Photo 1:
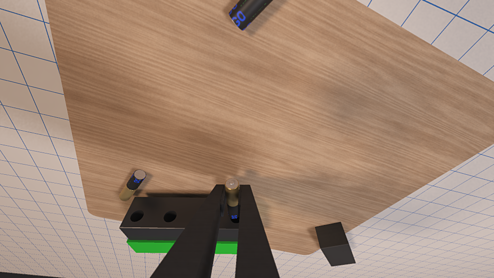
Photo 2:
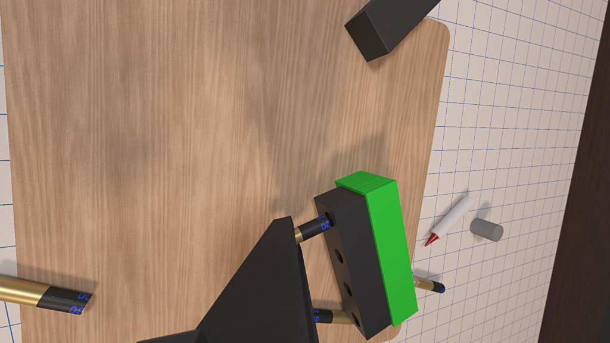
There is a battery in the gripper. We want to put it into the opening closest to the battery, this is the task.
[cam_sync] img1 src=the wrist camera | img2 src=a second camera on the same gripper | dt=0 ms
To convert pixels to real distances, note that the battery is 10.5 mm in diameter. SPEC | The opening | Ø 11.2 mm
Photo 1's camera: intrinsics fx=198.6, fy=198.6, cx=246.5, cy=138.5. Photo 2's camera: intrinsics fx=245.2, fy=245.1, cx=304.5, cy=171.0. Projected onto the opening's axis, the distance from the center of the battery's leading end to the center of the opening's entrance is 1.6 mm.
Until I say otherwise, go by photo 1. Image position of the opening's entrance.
[236, 217]
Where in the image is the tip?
[234, 213]
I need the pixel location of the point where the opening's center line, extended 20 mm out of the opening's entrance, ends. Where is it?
[235, 205]
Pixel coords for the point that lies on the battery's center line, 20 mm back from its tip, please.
[233, 201]
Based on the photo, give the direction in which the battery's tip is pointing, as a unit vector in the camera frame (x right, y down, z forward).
[-0.01, 0.76, 0.65]
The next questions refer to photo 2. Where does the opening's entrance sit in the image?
[329, 219]
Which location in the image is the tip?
[326, 221]
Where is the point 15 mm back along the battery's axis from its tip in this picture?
[306, 230]
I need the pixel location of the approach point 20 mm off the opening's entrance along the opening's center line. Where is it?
[302, 231]
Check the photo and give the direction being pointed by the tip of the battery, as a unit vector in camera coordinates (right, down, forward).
[0.89, -0.34, 0.31]
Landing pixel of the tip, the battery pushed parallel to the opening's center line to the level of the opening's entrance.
[328, 221]
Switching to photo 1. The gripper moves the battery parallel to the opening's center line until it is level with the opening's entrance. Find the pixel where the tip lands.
[234, 214]
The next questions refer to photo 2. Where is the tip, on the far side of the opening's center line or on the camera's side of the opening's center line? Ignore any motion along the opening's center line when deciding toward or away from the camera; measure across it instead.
Far side
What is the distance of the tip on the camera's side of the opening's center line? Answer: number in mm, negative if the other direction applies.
-3.5
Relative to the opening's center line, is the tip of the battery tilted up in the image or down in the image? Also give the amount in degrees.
0°
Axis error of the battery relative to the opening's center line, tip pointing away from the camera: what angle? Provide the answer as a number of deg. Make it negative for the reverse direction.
0
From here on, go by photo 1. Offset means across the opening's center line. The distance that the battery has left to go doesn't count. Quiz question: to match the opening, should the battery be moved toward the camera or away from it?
Toward it
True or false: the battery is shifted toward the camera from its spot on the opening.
False
